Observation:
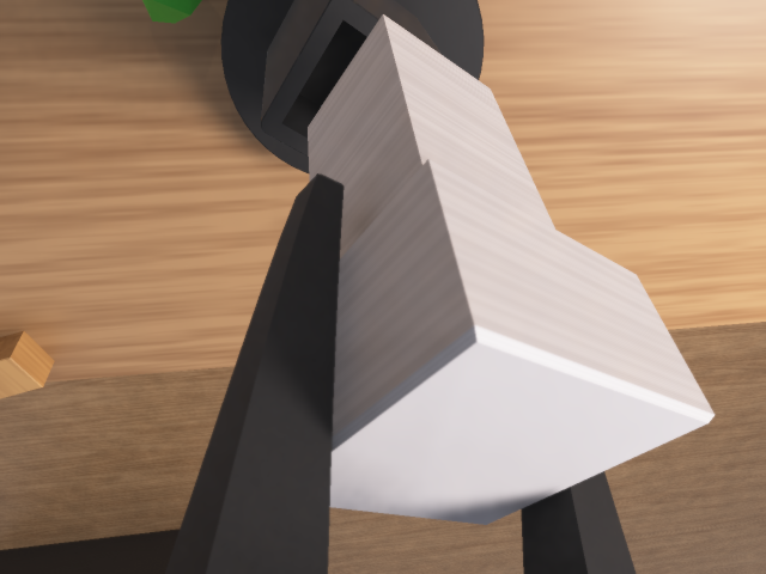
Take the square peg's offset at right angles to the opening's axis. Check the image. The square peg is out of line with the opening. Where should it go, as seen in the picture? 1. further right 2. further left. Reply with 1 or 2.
2
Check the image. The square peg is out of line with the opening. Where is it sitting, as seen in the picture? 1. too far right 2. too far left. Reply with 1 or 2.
1
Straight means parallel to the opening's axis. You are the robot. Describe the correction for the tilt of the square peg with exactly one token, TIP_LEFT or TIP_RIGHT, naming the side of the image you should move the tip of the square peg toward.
TIP_LEFT
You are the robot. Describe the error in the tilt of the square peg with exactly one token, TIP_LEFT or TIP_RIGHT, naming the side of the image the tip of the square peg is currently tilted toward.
TIP_RIGHT
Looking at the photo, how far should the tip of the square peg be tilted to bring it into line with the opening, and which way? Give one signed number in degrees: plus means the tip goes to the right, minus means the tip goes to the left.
-4°
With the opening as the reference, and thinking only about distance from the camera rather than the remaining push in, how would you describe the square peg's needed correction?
Further from the camera
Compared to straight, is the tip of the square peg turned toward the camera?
Yes
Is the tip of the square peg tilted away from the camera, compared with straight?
No
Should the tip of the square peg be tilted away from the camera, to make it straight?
Yes
